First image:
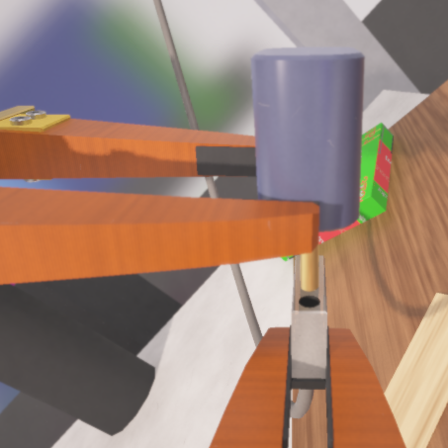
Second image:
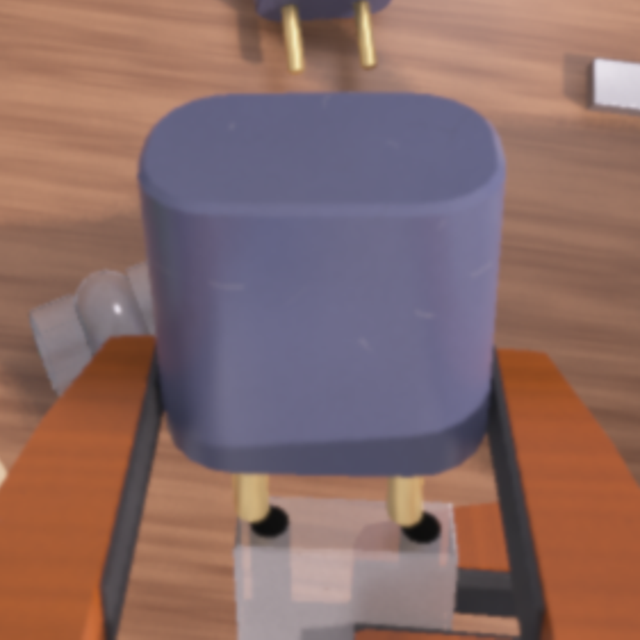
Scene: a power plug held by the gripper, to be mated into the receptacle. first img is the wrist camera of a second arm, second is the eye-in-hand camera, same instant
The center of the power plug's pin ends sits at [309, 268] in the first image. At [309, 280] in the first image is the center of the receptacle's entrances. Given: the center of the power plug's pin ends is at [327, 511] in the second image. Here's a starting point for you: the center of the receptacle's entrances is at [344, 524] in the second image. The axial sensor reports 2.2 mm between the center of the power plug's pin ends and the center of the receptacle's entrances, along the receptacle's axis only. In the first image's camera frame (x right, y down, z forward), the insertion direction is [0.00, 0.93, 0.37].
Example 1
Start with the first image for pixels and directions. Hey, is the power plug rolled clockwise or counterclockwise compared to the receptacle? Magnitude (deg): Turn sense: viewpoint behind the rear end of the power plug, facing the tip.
0.0°
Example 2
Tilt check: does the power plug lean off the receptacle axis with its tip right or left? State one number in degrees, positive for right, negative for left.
0.9
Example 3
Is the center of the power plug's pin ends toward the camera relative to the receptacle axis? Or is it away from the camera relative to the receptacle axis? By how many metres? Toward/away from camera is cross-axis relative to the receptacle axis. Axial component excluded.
0.0022 m away
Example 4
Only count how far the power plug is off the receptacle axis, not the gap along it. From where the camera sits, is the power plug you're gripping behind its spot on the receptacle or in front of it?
Behind
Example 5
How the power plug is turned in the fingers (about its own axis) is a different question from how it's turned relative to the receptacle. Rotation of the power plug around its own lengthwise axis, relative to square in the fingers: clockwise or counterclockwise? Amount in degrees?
0.0°
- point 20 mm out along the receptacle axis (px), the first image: [310, 208]
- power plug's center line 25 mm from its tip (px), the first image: [309, 176]
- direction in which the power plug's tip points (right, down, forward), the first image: [0.02, 0.93, 0.35]
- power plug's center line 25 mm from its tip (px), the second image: [324, 359]
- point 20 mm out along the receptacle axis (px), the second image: [346, 404]
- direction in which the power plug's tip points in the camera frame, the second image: [0.04, 0.89, 0.46]
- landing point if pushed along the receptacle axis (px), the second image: [327, 523]
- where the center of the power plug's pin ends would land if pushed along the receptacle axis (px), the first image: [309, 275]
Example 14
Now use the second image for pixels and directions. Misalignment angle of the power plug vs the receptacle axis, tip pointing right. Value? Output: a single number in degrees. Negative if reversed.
1.0
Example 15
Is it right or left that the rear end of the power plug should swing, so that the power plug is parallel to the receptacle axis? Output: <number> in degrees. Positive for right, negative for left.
1.0
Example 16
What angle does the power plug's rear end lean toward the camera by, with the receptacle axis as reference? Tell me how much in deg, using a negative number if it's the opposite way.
0.9
